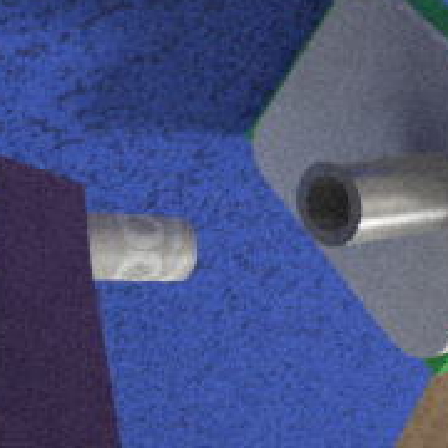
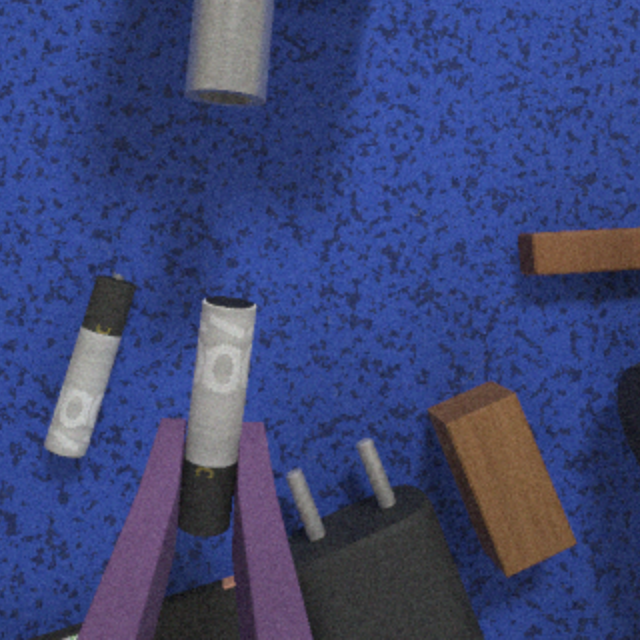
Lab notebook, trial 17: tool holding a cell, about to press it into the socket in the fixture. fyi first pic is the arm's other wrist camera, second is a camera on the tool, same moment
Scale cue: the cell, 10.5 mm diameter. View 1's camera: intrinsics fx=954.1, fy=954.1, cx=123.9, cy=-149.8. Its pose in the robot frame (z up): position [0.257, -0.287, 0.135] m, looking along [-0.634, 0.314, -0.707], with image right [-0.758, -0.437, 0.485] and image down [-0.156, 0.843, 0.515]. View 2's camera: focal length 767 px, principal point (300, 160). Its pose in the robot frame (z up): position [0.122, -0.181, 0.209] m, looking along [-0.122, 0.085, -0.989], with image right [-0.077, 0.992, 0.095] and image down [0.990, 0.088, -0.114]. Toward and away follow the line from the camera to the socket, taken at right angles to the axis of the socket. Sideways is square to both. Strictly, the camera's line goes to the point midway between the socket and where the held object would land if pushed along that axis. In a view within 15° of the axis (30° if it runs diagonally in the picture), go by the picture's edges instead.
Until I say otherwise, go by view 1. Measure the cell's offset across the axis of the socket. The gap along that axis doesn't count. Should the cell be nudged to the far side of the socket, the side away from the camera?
No
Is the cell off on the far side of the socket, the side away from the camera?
Yes
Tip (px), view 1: (179, 248)
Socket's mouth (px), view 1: (328, 203)
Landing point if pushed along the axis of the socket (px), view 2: (247, 98)
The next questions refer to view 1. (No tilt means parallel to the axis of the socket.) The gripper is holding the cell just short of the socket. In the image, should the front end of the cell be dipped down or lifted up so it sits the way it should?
up
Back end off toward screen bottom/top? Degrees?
Toward screen top, 8°
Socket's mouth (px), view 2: (225, 98)
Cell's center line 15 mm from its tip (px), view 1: (110, 245)
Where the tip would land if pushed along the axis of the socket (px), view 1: (322, 227)
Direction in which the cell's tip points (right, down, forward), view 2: [0.12, -0.99, -0.02]
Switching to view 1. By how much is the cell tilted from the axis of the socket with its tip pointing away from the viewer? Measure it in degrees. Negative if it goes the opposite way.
-3
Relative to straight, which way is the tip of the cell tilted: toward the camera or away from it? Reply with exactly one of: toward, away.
toward
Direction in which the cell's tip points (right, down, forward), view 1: [0.80, 0.25, 0.54]
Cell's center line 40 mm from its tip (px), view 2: (205, 504)
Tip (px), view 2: (230, 301)
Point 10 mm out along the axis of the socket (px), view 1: (296, 207)
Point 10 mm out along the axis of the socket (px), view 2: (220, 147)
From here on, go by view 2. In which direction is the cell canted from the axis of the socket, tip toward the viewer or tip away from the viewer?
Toward
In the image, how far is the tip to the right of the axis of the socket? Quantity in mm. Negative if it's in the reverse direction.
4.5
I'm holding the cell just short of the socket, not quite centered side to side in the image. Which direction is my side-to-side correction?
Leftward.
